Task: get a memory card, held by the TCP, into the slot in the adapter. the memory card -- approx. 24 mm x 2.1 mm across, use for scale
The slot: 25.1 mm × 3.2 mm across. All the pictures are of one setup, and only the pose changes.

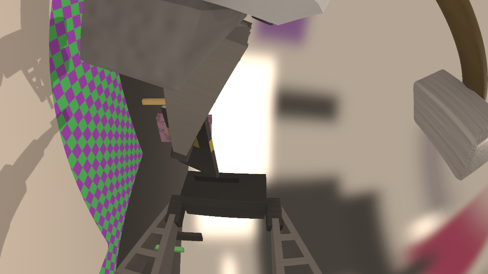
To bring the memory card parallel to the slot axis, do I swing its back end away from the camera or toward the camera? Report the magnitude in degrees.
toward, 1°
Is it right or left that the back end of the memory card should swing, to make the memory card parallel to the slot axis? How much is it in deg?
right, 2°
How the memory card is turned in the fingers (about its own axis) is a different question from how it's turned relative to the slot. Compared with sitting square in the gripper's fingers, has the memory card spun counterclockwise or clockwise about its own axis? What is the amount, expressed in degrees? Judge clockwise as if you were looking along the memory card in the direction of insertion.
clockwise, 25°
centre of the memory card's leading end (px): (198, 168)
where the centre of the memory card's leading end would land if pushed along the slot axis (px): (201, 182)
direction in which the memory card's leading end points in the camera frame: [0.05, 0.78, 0.62]

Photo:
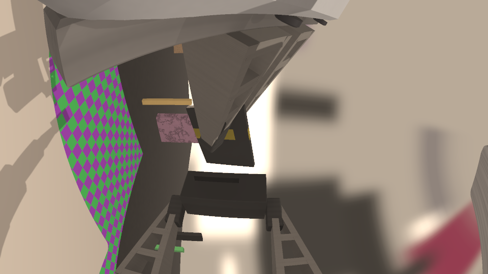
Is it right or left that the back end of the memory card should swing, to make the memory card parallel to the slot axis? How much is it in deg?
right, 8°
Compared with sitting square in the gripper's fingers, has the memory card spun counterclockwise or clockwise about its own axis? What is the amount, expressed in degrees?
counterclockwise, 16°
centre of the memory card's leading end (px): (229, 163)
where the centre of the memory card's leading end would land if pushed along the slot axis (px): (231, 180)
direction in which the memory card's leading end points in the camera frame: [0.15, 0.77, 0.63]

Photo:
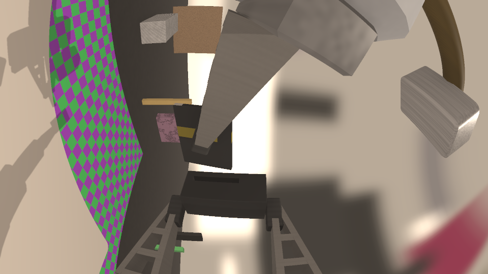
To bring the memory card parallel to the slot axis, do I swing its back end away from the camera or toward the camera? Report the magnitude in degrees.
away, 1°
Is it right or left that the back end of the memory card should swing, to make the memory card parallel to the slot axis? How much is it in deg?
left, 3°
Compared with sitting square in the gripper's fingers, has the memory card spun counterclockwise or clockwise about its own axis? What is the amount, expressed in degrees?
clockwise, 14°
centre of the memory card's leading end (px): (207, 164)
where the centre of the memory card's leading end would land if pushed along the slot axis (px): (210, 180)
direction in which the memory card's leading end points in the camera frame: [-0.04, 0.78, 0.62]

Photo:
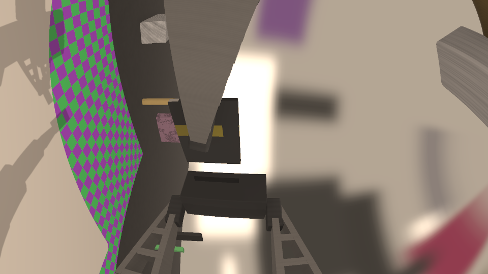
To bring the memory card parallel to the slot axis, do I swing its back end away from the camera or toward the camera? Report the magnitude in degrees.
away, 5°
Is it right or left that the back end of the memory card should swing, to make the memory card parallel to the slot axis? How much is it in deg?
right, 2°
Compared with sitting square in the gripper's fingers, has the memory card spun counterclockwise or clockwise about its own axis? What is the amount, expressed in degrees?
0°
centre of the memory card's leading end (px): (213, 161)
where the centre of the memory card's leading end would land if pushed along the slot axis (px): (218, 187)
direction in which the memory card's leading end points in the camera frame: [0.02, 0.72, 0.69]

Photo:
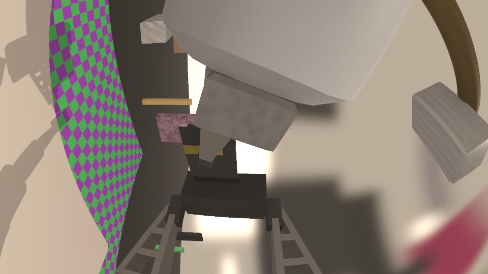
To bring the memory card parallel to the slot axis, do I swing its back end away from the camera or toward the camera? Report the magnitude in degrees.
0°
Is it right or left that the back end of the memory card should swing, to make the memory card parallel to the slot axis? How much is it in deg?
0°
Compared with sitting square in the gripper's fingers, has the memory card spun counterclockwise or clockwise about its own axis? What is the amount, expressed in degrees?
0°
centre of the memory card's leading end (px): (214, 176)
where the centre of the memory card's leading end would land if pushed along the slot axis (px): (215, 178)
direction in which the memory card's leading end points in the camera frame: [0.01, 0.78, 0.62]
